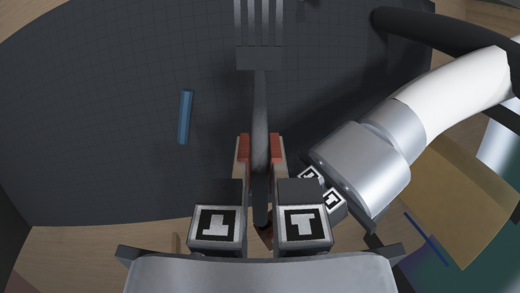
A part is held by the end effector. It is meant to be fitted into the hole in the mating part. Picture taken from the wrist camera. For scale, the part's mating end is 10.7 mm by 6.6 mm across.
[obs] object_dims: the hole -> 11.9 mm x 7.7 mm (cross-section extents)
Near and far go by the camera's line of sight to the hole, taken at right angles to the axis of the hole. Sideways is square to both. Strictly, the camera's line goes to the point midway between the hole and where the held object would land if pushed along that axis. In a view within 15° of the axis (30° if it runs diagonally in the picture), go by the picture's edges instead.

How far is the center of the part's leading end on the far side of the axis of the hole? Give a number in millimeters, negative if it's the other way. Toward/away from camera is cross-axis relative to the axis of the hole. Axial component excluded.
-2.8
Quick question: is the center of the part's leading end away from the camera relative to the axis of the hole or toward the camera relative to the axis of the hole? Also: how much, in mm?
Toward, 2.8 mm
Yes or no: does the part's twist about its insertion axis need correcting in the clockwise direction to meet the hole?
No
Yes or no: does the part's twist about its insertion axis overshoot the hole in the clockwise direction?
Yes
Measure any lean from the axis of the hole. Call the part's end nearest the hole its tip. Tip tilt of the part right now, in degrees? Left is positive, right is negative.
+15.5°
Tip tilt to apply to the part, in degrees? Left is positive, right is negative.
-15.5°
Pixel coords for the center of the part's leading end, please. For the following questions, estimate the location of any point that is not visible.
(260, 224)
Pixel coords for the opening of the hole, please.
(265, 225)
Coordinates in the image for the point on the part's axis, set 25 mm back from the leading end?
(260, 204)
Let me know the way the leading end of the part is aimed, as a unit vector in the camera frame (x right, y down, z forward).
[0.01, 0.80, 0.60]
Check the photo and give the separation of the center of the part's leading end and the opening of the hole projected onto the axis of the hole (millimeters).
9.5 mm
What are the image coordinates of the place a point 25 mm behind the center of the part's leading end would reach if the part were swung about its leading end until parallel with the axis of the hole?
(250, 207)
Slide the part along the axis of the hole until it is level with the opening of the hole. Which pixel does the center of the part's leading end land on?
(263, 229)
